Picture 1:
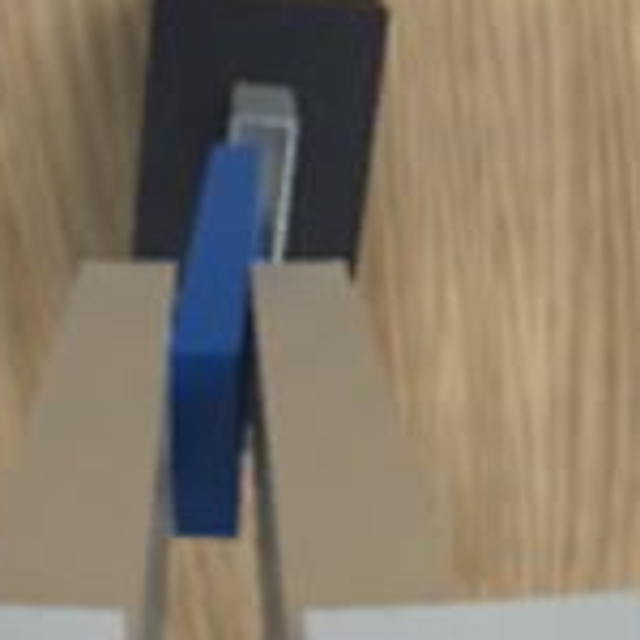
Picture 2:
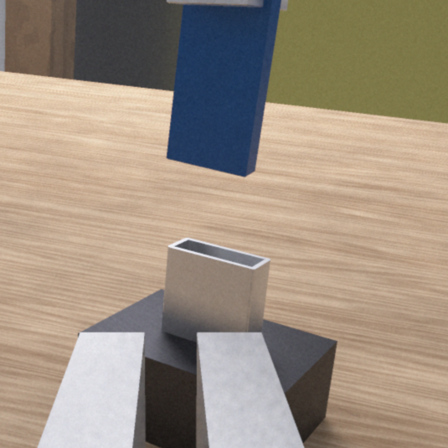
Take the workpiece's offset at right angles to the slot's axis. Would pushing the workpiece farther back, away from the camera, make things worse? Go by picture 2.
No
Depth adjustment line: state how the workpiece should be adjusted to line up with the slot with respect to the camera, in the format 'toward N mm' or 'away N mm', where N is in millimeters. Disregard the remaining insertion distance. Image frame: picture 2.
away 1.6 mm
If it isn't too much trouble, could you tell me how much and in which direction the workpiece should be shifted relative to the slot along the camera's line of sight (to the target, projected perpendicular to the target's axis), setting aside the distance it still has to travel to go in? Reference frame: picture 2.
1.6 mm away from the camera
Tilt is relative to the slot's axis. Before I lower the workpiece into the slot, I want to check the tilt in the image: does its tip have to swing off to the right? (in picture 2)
Yes
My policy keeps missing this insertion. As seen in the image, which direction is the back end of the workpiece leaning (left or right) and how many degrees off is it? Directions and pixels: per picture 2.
Right, 2.1 degrees
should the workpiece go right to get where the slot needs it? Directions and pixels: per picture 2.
yes
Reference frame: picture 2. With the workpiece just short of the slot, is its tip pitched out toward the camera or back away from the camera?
Back away from the camera
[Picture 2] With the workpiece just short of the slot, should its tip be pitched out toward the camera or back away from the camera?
Out toward the camera
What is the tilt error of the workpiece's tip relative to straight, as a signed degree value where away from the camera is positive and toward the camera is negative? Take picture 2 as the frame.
+3.0°
